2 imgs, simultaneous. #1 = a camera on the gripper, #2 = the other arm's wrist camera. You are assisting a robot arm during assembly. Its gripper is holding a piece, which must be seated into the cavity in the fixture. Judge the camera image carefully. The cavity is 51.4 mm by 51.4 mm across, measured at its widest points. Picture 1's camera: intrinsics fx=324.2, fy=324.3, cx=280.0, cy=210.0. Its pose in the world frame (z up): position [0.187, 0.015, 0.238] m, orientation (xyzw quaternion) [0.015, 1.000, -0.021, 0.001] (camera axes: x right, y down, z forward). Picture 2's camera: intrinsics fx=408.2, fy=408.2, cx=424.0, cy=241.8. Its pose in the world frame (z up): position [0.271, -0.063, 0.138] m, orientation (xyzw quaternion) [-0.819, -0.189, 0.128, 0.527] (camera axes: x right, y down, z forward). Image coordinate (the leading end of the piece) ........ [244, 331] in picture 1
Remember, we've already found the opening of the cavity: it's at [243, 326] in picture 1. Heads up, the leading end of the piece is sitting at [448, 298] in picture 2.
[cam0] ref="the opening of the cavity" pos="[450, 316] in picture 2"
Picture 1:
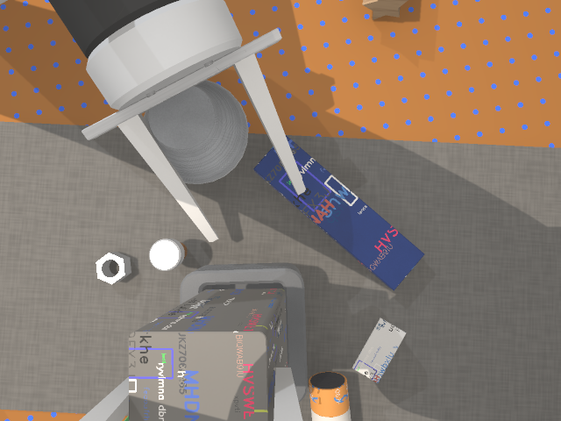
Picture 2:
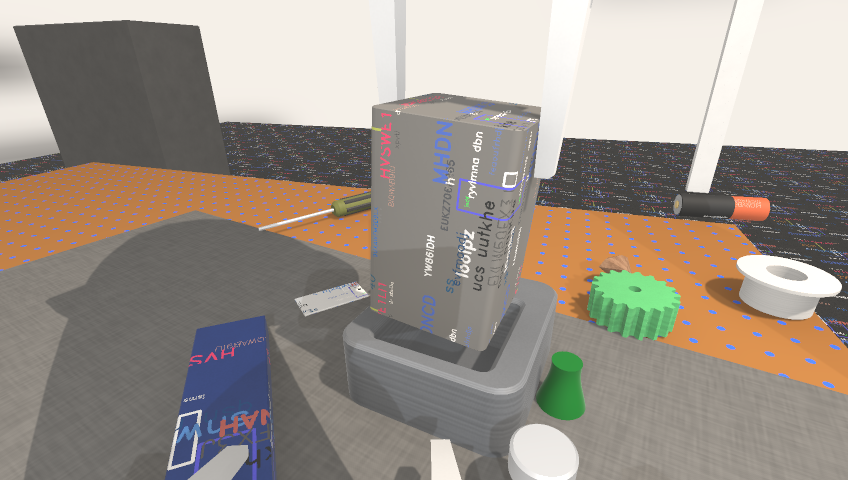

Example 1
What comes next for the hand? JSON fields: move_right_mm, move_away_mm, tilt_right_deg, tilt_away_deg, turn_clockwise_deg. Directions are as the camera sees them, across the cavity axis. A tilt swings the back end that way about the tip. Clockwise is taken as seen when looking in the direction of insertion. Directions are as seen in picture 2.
{"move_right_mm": 1.4, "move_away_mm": -1.2, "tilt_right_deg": -5, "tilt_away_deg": 3, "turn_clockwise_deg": 0}
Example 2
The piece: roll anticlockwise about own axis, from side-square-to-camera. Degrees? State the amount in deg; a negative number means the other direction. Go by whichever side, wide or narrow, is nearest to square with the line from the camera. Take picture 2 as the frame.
-19.8
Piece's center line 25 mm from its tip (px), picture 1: [234, 347]
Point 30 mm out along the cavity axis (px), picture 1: [236, 343]
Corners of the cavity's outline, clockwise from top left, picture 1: [201, 285], [283, 283], [285, 366], [203, 369]
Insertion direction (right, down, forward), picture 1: [0.00, 0.04, 1.00]
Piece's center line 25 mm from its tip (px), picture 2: [453, 248]
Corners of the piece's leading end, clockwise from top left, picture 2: [367, 309], [422, 258], [519, 288], [483, 353]
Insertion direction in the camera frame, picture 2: [0.01, 0.91, 0.41]
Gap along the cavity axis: 8.8 mm
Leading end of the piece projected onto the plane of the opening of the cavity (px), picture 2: [447, 314]
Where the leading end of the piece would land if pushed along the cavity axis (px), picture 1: [246, 327]
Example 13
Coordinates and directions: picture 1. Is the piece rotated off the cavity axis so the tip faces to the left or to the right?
Right
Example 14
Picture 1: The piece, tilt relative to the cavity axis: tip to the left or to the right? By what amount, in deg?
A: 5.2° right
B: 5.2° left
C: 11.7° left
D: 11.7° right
A
